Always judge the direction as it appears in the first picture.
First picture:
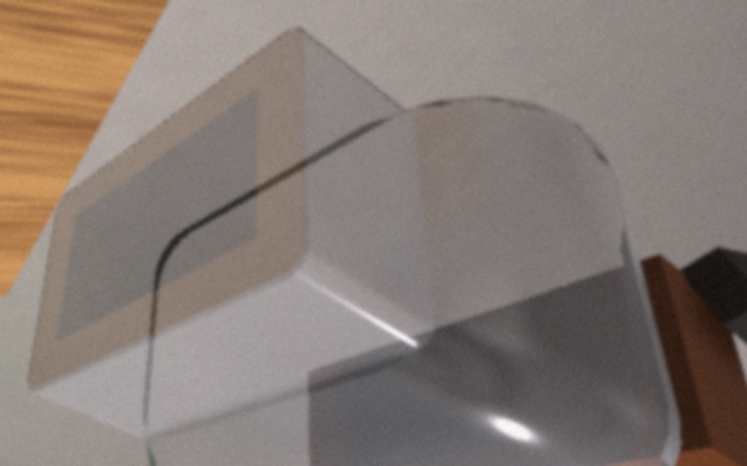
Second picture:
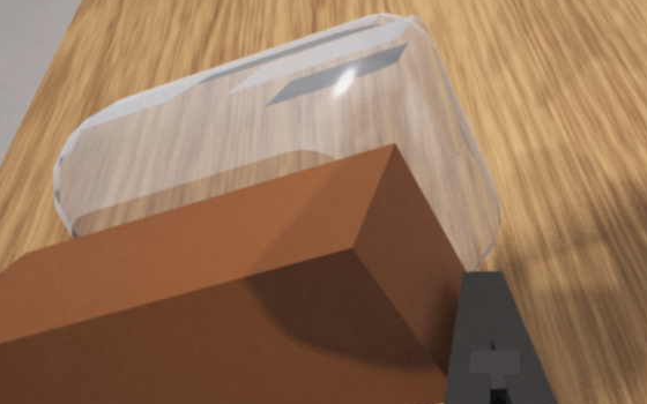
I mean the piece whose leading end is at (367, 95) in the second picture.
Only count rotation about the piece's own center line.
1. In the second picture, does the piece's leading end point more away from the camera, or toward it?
Away
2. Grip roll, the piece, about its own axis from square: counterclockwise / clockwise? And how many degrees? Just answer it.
Clockwise, 19°
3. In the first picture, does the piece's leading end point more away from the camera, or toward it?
Toward
